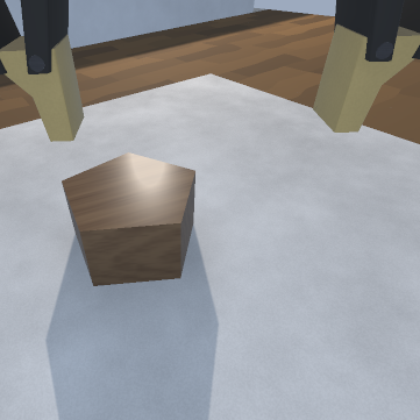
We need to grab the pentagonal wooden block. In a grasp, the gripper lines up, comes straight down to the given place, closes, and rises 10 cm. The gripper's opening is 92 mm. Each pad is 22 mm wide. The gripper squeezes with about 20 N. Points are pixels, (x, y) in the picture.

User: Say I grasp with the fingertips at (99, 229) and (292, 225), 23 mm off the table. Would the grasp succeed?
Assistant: No.
